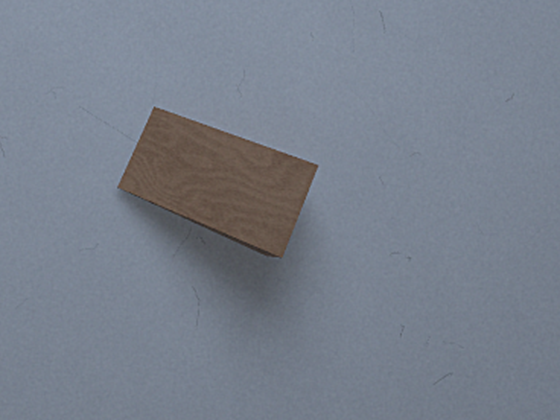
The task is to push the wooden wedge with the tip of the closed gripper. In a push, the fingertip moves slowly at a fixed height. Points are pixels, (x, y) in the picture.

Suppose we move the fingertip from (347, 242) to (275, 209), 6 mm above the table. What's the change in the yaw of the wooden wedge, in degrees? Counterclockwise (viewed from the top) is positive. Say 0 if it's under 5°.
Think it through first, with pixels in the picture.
In the picture, it goes mostly left.
The center of mass is at (233, 187).
The push's line passes through the center of mass.
Pushing left, through the center of mass, slides it with almost no turn.
Answer: 0
